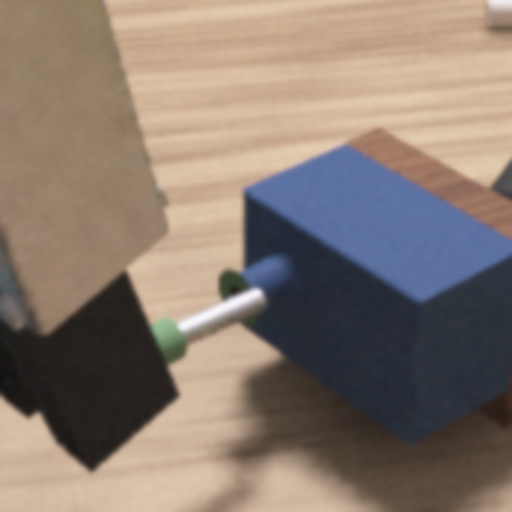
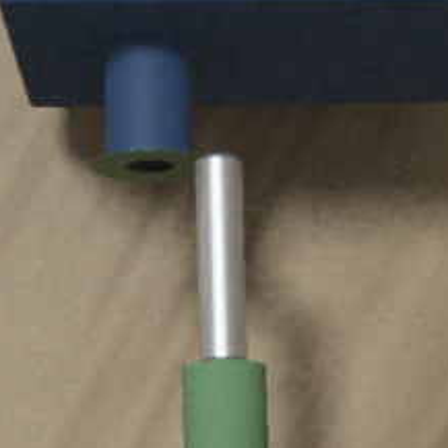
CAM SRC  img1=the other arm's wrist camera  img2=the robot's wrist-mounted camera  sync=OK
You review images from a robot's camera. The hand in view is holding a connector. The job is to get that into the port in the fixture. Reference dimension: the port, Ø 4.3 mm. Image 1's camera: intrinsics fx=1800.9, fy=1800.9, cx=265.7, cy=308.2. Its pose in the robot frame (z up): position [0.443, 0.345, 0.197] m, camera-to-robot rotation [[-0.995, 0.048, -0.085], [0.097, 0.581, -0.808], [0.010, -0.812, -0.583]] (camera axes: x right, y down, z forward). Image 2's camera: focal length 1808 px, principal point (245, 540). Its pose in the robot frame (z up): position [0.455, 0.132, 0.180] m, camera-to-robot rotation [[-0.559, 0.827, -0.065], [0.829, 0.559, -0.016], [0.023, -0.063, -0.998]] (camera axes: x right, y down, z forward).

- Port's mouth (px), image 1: (238, 297)
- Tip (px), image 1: (260, 299)
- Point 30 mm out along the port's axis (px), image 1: (89, 369)
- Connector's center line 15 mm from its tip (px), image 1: (187, 331)
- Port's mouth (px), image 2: (150, 165)
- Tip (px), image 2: (218, 157)
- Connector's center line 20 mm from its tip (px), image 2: (224, 391)
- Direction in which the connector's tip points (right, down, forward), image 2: [-0.03, -0.99, 0.10]
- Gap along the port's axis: 0 mm
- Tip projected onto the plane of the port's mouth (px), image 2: (218, 155)
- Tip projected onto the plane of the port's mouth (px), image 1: (261, 298)
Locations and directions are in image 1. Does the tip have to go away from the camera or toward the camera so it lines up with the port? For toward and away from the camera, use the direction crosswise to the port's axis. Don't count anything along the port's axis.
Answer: Away
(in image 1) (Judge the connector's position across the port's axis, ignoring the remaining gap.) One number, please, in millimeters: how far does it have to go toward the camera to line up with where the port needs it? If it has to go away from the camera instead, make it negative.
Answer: -6 mm
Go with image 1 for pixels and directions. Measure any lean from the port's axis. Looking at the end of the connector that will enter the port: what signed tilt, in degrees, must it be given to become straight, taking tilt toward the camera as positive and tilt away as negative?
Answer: 1.8°
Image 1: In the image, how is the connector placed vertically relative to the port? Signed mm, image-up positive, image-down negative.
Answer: -2 mm
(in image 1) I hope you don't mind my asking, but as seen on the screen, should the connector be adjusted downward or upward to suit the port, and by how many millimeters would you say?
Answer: Upward, 2 mm
